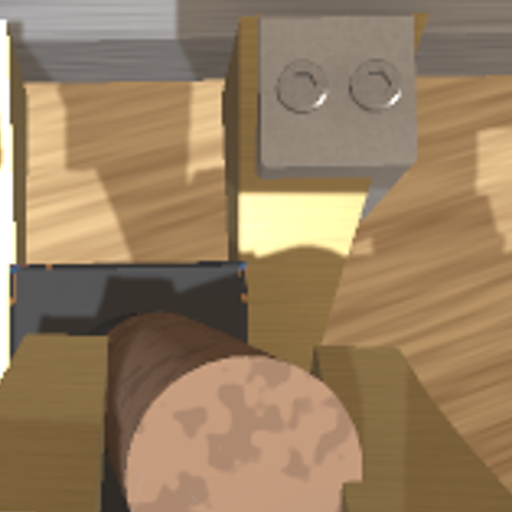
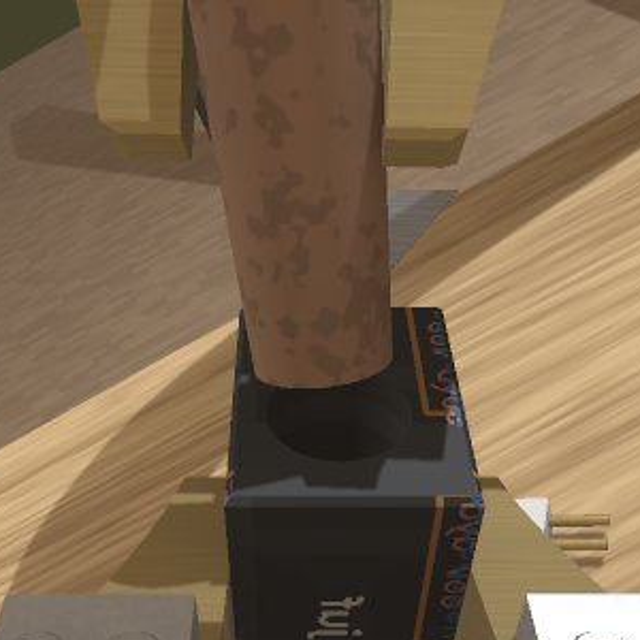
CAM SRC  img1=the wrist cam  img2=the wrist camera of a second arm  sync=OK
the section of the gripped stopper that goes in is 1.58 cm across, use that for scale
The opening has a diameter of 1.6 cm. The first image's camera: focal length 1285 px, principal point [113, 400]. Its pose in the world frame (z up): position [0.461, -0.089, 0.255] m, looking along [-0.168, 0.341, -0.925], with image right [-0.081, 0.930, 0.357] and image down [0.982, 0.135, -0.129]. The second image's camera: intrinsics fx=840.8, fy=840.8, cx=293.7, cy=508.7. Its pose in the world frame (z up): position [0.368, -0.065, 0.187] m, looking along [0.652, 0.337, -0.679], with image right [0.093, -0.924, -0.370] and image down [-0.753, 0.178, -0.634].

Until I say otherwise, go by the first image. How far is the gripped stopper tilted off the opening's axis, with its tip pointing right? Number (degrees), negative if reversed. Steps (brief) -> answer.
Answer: Tip at [158, 382]
30 mm back along its center line: [213, 441]
If it were straight, that would be at [166, 332]
The difference has a component of 47.1 px right
At about 12.76 px/mm, that's 47.1 / 12.76 = 3.7 mm
Its back end leans asin(3.7 / 30) = 7° that way, so its tip points left
So: -7

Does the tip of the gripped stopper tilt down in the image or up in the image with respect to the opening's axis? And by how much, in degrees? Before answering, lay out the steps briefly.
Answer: Tip at [158, 382]
30 mm back along its center line: [213, 441]
If it were straight, that would be at [166, 332]
The difference has a component of 106.9 px down in the image
At about 12.64 px/mm, that's 106.9 / 12.64 = 8.5 mm
Its back end leans asin(8.5 / 30) = 16° that way, so its tip points up in the image
So: 16° up

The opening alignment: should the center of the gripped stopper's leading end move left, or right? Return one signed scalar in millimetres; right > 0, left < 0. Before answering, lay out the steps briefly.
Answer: Tip at [158, 382], opening at [139, 387]
Gap along the axis ≈ 6.3 mm
Pushed straight in, it lands at [156, 390]
Its miss has a component of 17.4 px right
Scale that way ≈ 9.4 px/mm
Offset = 17.4 / 9.4 = 1.9 mm
So: -1.9
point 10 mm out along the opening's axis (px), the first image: [140, 374]
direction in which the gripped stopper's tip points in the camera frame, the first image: [-0.11, -0.17, 0.98]
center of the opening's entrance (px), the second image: [338, 411]
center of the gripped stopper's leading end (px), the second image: [323, 362]
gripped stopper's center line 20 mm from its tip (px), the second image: [300, 156]
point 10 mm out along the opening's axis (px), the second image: [342, 334]
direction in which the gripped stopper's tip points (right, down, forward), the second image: [0.12, 0.86, 0.49]
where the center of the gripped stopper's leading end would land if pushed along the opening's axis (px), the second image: [321, 409]
